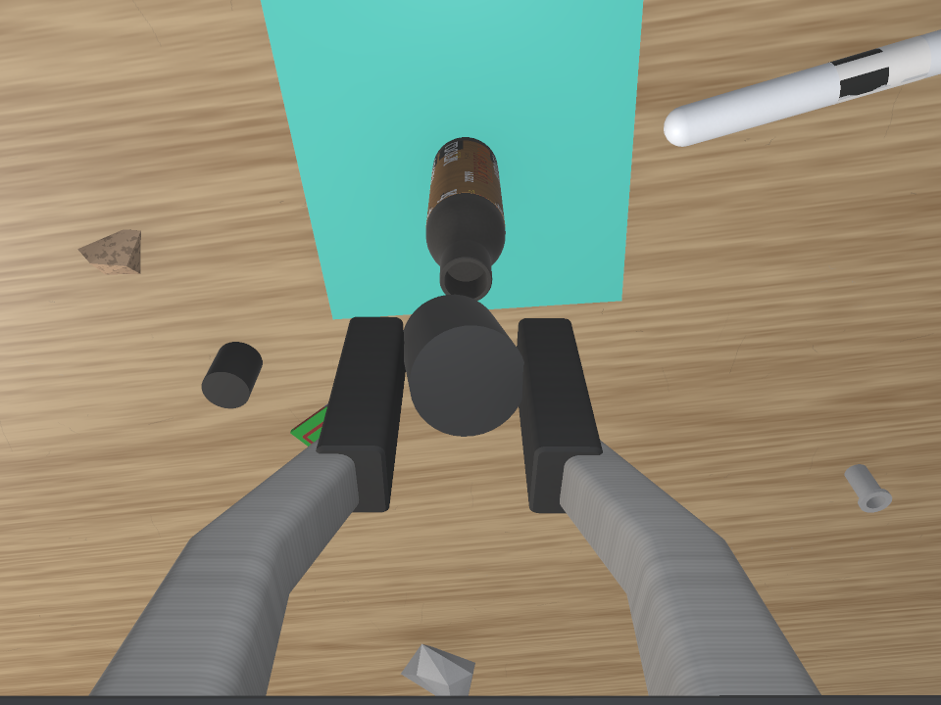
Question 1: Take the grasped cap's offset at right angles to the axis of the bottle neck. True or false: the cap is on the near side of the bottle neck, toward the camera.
True
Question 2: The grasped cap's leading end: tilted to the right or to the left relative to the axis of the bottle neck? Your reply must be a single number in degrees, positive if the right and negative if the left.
-8
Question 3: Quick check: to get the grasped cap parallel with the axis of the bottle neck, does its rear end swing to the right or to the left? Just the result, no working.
left
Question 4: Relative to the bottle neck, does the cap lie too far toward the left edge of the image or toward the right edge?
It lies too far toward the left edge.
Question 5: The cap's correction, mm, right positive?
3.0 mm
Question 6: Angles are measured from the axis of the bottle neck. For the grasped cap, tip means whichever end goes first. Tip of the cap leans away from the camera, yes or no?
Yes
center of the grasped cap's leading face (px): [451, 342]
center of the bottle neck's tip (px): [465, 281]
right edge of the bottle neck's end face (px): [492, 281]
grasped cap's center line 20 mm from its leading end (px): [467, 380]
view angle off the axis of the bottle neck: 29°
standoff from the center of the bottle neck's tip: 41.8 mm
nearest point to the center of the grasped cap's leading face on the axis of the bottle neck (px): [466, 386]
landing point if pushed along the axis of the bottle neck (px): [454, 242]
